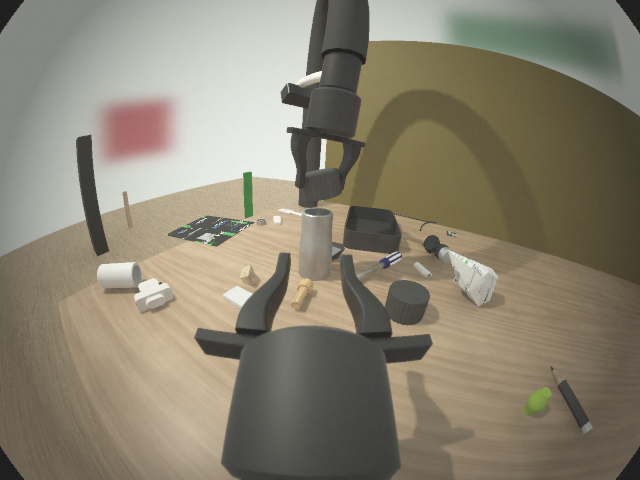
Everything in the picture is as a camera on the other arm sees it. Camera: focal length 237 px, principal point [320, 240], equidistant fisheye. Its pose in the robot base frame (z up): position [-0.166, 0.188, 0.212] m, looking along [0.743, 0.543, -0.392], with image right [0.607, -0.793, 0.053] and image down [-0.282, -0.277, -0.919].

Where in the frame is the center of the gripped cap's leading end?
[323, 195]

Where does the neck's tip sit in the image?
[317, 211]

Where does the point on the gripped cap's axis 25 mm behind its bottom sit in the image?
[319, 174]

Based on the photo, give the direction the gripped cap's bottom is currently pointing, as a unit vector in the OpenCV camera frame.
[0.19, 0.89, 0.41]

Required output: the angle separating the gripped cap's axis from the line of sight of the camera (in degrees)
76°

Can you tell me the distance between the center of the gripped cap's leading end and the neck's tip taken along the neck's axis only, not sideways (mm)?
20.3 mm

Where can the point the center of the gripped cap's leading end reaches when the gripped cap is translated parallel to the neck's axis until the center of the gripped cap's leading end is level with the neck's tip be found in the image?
[322, 211]

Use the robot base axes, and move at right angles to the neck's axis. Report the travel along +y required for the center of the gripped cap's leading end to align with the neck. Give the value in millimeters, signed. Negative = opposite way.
3.7

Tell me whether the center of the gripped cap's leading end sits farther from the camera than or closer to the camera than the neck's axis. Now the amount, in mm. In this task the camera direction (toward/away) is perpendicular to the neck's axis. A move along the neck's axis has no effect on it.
Unclear from this view: probably between 6.0 mm closer and 12.0 mm farther. I'd look again from closer, or from another side.

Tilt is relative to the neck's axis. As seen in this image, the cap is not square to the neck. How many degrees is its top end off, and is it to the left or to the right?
14 degrees, to the left

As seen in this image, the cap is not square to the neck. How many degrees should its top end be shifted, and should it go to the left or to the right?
14 degrees, to the right

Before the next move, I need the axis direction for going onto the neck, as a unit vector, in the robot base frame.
[0.00, 0.00, -1.00]

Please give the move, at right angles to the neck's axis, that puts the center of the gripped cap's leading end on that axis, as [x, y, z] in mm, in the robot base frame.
[-4.2, 3.7, 0.0]
